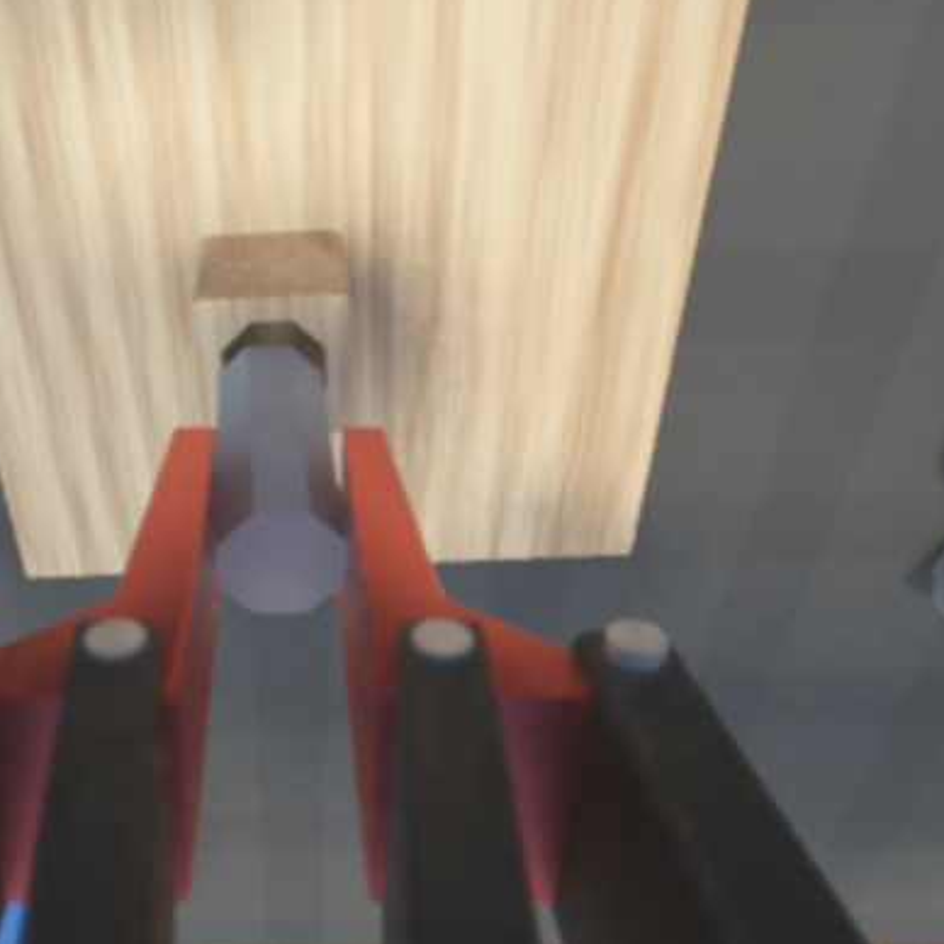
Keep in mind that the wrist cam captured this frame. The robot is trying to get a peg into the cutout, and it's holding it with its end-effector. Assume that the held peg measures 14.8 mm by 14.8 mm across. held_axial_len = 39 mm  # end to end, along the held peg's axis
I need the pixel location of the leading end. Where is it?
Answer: (269, 392)
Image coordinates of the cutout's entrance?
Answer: (274, 369)
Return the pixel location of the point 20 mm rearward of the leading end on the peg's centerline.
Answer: (274, 470)
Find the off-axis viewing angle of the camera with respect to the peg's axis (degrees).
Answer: 30.0 deg
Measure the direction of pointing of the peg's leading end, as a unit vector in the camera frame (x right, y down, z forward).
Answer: [-0.05, -0.62, 0.78]
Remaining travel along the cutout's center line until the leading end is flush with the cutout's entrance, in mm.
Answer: 3.5 mm
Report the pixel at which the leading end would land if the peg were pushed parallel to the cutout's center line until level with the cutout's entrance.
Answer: (269, 380)
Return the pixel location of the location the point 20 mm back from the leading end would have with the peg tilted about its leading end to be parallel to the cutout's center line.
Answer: (267, 470)
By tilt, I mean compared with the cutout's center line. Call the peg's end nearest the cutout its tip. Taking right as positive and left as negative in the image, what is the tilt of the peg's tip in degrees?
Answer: -2.6°
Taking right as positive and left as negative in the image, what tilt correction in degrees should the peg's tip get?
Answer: 2.6°
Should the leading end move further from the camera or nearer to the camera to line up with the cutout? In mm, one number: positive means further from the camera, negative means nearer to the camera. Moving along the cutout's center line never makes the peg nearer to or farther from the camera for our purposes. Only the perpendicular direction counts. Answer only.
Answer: -1.8
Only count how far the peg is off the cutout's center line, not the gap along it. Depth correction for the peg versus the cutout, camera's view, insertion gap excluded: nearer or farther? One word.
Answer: nearer
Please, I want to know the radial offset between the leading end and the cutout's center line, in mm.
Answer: 1.9 mm
